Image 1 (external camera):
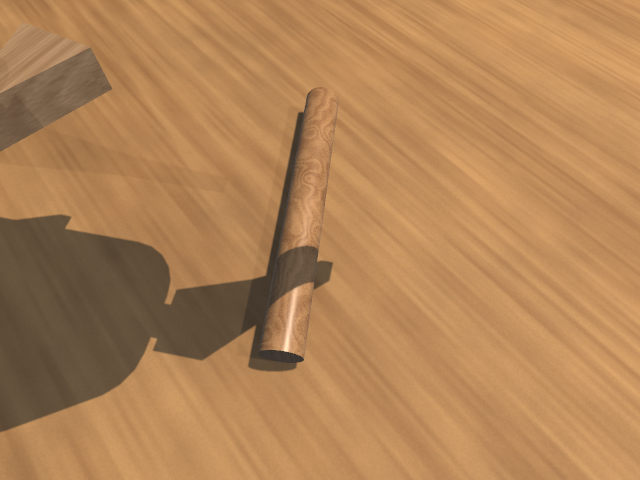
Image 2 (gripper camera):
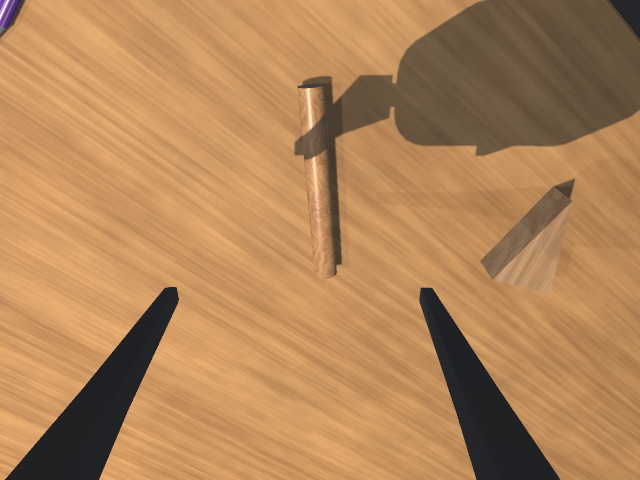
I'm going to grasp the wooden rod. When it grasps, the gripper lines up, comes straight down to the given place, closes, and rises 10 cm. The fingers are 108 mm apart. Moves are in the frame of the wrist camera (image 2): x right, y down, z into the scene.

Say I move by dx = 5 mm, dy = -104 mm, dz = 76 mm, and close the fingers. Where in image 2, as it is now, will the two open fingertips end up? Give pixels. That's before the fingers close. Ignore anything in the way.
(226, 111) and (399, 111)

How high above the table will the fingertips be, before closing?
6 mm

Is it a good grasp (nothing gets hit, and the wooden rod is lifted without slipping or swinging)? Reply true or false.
true

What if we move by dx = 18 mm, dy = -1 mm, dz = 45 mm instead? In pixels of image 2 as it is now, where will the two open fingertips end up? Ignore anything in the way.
(236, 282) and (432, 282)

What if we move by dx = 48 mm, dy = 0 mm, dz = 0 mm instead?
(286, 293) and (528, 293)
